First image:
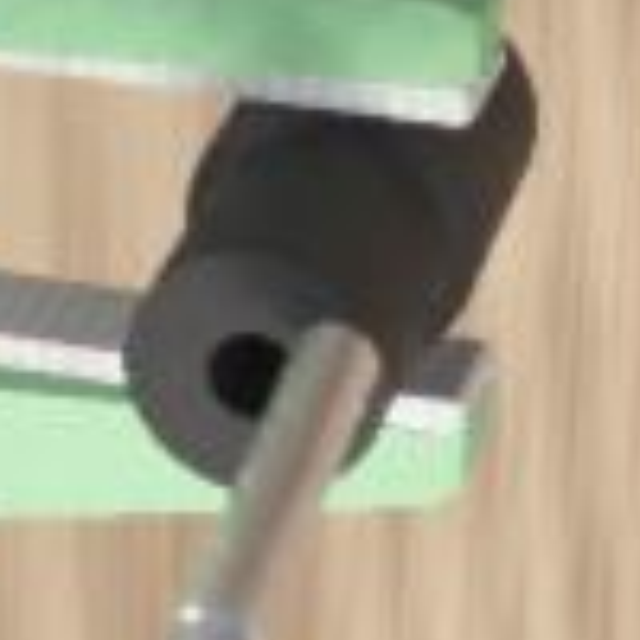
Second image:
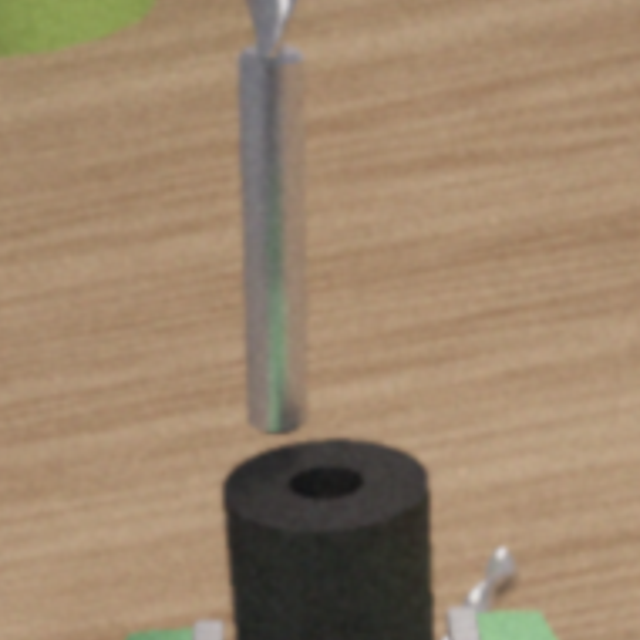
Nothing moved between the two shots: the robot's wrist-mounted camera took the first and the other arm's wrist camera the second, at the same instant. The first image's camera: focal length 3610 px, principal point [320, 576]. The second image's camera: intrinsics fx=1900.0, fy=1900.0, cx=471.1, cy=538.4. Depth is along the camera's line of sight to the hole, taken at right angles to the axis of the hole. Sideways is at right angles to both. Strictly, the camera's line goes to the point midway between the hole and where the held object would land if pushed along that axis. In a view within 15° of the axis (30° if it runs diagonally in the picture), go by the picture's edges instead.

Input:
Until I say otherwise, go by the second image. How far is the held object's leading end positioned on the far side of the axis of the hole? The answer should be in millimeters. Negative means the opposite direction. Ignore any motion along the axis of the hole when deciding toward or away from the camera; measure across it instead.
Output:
5.4
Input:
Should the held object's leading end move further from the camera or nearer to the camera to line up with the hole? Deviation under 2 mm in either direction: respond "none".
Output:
nearer
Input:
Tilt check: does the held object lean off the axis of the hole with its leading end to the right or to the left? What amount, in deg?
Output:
3° left
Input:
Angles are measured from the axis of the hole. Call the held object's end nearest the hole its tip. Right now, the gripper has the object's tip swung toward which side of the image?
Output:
Left
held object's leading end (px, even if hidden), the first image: [337, 356]
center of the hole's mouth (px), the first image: [254, 377]
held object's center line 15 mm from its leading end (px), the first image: [275, 502]
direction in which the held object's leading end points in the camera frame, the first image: [0.22, -0.56, 0.80]
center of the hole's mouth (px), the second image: [325, 482]
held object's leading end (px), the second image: [278, 425]
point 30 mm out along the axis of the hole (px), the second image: [301, 84]
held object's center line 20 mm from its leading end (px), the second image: [273, 168]
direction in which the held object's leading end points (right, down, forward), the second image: [-0.03, 0.89, 0.45]
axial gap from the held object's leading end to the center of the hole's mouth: 2.5 mm
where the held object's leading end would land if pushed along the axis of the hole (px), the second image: [280, 454]
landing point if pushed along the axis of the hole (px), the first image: [347, 336]
